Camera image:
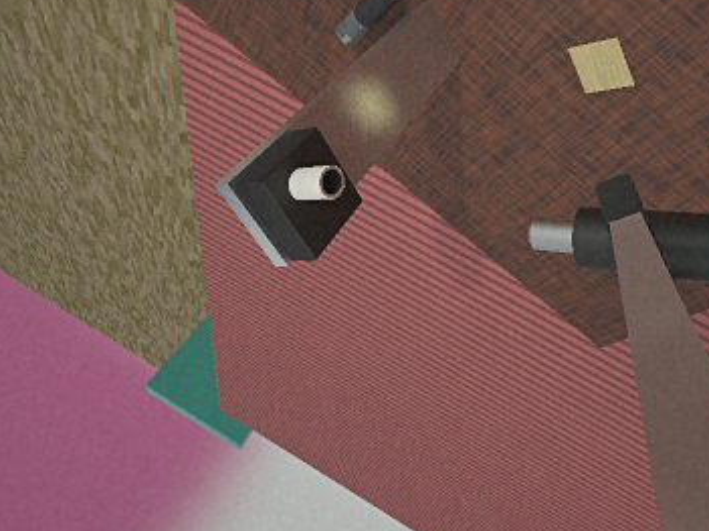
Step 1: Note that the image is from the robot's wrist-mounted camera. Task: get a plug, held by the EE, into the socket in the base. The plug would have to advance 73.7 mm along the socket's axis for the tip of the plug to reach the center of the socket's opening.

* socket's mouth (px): [332, 181]
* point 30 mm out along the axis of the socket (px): [399, 176]
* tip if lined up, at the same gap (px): [523, 167]
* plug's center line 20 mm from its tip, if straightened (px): [604, 232]
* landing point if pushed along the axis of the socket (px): [336, 234]

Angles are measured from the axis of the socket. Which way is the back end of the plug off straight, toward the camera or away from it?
Away from the camera, by 3°.
